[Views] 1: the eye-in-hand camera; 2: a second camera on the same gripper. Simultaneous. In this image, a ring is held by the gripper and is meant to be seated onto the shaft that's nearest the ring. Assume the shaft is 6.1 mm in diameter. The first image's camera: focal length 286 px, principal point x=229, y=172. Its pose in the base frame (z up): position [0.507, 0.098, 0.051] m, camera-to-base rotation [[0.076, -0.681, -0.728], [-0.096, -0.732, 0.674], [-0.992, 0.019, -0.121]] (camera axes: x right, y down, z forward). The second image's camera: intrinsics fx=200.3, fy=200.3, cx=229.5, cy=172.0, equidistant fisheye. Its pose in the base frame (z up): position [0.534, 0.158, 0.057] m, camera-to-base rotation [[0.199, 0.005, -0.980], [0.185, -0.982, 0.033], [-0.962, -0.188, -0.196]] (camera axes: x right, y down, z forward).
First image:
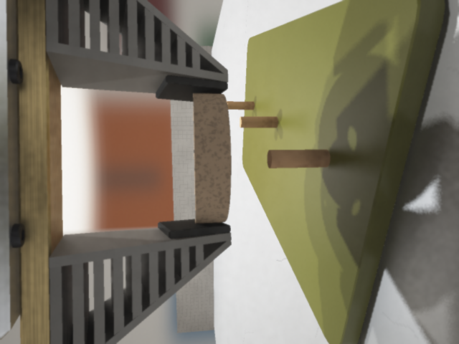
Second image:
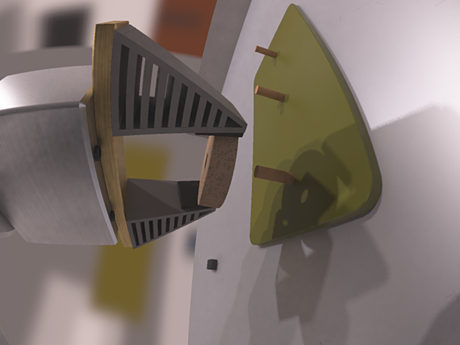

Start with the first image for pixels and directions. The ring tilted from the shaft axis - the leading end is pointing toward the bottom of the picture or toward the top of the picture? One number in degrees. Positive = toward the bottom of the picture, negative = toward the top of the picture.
0
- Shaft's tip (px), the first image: x=269, y=159
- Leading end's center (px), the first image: x=223, y=158
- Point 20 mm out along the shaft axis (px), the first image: x=208, y=159
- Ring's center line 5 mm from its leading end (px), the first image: x=207, y=158
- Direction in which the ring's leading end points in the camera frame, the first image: [0.99, -0.02, 0.12]
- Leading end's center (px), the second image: x=225, y=165
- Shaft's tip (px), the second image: x=256, y=171
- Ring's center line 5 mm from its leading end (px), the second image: x=215, y=162
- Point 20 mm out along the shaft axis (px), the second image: x=215, y=163
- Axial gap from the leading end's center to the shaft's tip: 15.3 mm
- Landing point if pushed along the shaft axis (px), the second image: x=256, y=171
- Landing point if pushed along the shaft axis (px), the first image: x=269, y=158
